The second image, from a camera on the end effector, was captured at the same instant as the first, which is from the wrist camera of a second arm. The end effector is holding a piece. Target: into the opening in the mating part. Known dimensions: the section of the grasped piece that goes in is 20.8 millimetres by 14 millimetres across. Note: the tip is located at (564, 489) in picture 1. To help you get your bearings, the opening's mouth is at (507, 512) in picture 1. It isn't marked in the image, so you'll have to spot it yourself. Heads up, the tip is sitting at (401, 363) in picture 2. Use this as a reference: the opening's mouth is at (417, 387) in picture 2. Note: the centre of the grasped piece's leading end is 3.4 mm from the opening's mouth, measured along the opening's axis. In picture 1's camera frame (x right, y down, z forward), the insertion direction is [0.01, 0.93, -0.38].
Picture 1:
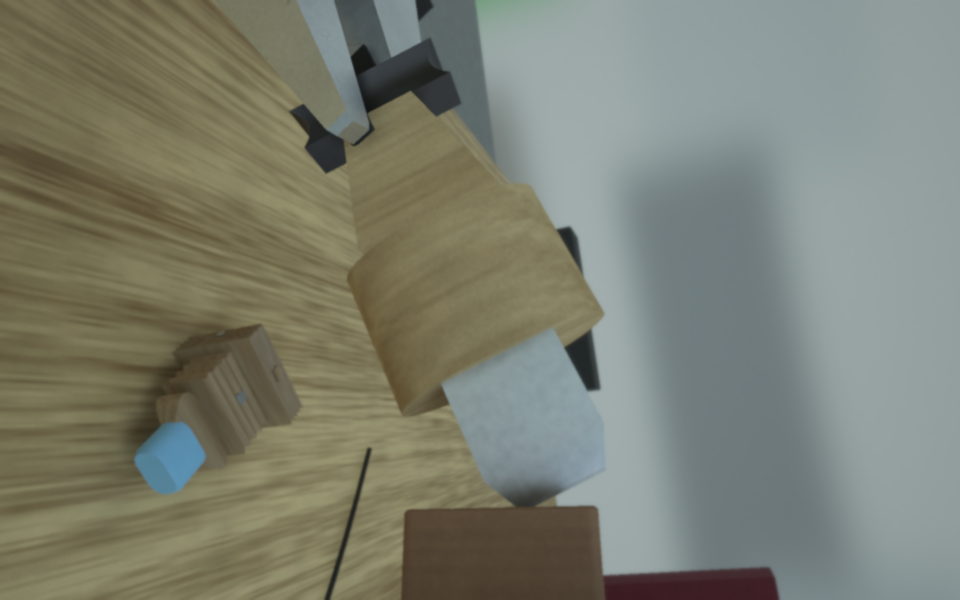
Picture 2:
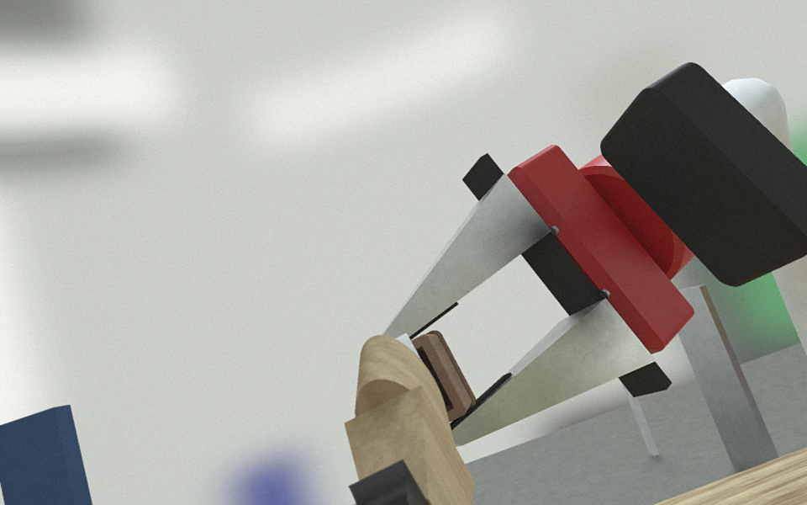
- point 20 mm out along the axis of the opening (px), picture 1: (504, 391)
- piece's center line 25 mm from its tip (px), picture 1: (499, 356)
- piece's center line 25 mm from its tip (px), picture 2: (404, 398)
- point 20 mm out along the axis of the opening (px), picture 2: (405, 394)
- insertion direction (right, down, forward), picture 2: [0.19, 0.15, 0.97]
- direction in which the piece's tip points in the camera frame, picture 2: [-0.05, -0.20, 0.98]
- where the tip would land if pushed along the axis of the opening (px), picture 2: (403, 362)
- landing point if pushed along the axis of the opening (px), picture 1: (565, 511)

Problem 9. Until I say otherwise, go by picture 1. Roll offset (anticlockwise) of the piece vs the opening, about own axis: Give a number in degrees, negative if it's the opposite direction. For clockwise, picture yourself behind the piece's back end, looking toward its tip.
-2.3

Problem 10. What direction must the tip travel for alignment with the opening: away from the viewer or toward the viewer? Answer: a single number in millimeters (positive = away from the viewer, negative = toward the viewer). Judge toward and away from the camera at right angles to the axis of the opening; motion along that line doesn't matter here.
+0.3

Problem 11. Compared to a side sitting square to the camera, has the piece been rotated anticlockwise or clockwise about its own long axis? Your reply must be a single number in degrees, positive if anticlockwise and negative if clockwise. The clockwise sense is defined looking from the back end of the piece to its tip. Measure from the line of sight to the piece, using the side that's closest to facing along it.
-2.5

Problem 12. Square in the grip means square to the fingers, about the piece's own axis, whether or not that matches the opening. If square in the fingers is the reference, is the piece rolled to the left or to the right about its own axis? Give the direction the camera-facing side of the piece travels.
right

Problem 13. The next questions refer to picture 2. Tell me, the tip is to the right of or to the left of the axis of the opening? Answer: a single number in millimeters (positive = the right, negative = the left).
-4.8

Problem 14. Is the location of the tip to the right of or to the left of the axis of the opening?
left

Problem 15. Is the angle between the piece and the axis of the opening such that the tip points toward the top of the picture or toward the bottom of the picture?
up

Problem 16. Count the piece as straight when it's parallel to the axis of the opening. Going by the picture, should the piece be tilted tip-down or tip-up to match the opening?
tip-down
